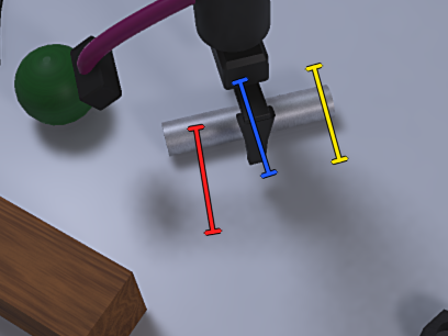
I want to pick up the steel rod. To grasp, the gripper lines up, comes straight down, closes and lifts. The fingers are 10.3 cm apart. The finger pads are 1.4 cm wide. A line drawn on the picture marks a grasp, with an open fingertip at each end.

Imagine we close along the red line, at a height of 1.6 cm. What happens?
A finger hits the steel rod on the way in.
